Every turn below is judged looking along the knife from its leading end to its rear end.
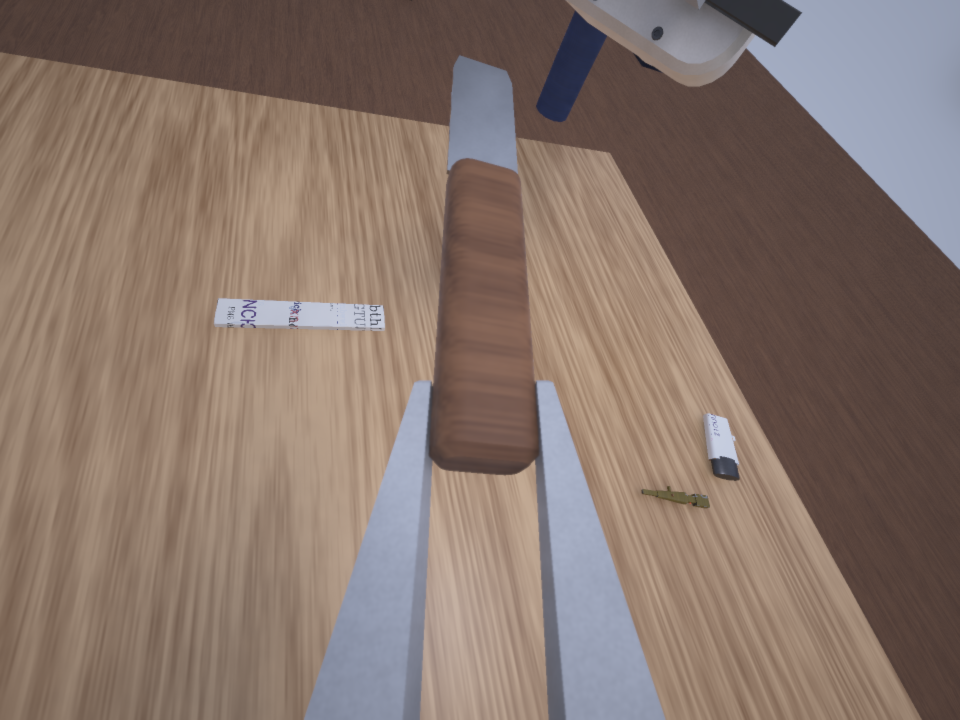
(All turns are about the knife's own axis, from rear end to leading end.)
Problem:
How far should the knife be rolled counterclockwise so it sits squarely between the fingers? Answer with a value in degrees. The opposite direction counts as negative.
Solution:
-17

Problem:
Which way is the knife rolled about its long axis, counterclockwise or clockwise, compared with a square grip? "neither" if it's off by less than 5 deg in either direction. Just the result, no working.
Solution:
counterclockwise
